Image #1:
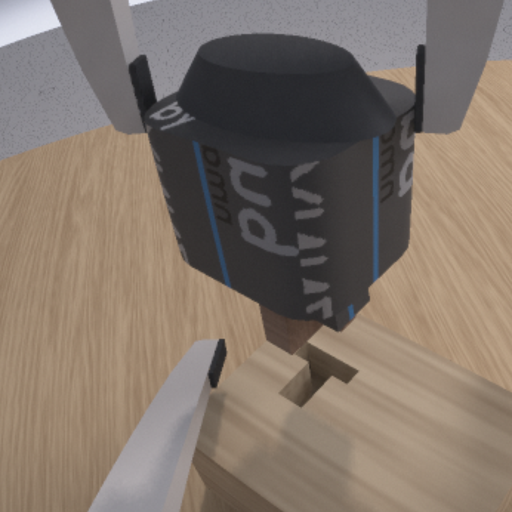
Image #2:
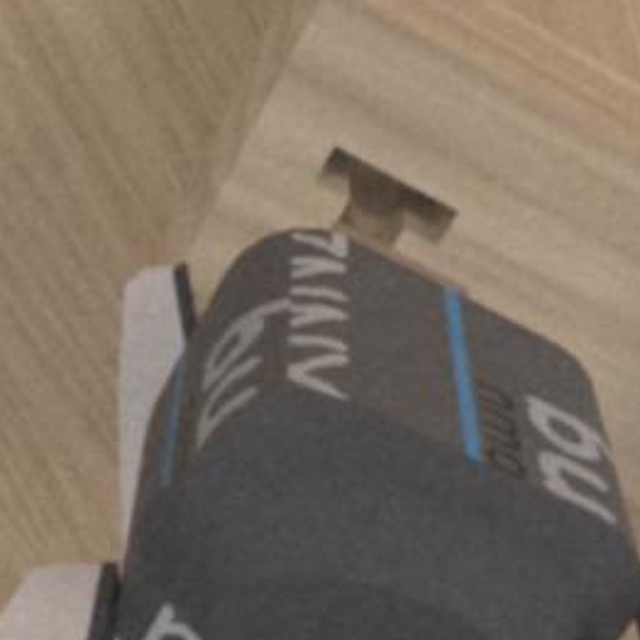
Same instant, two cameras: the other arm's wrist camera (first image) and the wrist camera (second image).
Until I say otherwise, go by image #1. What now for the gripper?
It's lined up and straight, so guide it straight in.
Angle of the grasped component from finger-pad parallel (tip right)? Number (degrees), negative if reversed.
-1
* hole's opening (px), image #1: (311, 377)
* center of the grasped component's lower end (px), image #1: (303, 326)
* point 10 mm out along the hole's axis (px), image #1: (308, 355)
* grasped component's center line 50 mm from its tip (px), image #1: (282, 159)
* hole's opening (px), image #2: (362, 238)
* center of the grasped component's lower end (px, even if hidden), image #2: (364, 312)
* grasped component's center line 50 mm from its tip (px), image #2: (374, 531)
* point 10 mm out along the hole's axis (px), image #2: (363, 270)
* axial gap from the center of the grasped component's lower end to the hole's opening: 22 mm
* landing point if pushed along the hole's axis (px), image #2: (362, 238)
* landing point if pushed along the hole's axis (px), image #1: (311, 377)
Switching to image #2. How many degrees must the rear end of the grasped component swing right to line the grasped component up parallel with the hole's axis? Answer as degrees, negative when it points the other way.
0
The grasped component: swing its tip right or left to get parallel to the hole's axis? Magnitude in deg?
0°
